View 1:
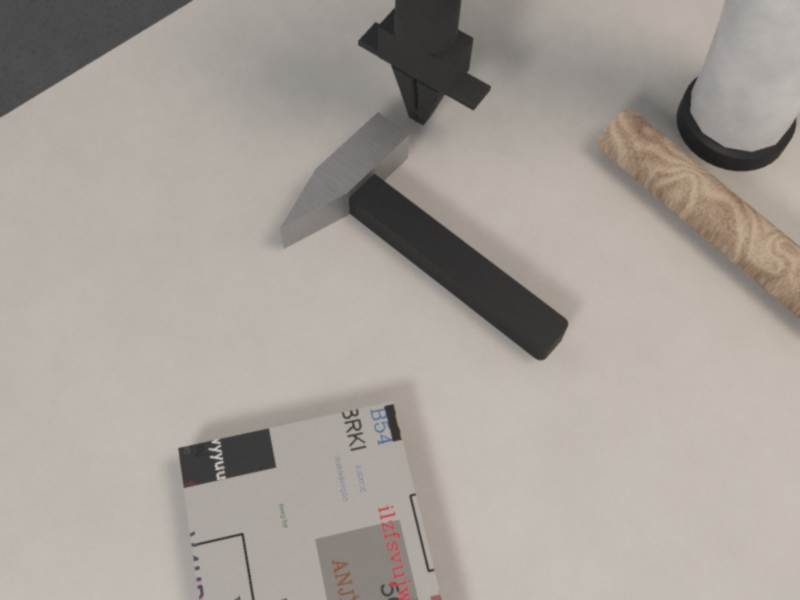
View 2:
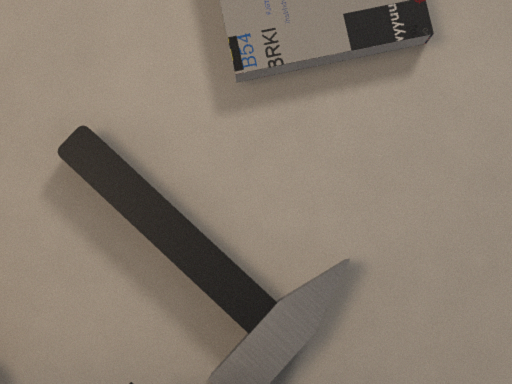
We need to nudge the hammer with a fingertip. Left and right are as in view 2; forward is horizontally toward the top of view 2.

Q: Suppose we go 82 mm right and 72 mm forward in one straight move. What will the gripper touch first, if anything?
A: The hammer
